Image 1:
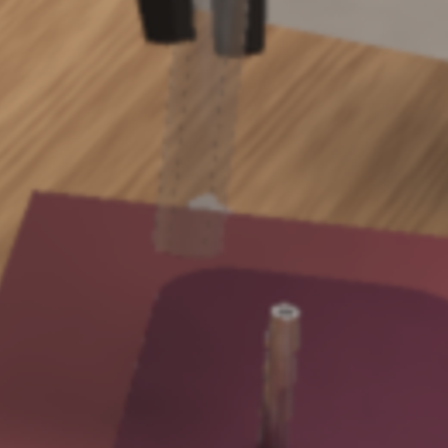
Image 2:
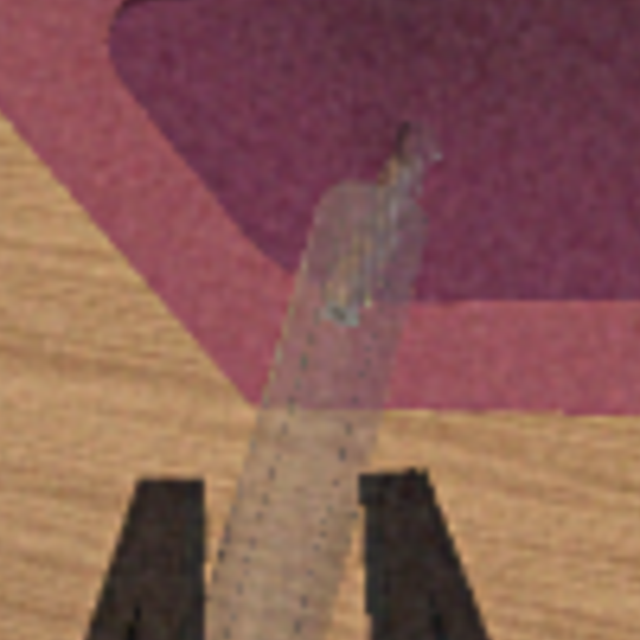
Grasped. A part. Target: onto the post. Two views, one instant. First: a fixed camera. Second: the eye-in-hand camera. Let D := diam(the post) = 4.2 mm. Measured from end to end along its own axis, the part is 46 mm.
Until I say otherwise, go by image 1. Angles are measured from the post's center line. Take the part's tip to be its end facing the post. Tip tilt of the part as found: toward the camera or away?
As found, the tip is tilted 10° toward the camera.
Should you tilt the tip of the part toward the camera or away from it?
away
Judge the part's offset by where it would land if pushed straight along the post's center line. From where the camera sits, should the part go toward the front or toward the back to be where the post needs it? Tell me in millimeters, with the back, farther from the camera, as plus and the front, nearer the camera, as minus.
-13 mm
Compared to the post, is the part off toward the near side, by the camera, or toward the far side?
Toward the far side, 13 mm.
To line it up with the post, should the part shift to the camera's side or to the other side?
the camera's side
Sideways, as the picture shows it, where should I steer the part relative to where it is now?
Further right
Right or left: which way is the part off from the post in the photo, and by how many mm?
Left, 13 mm
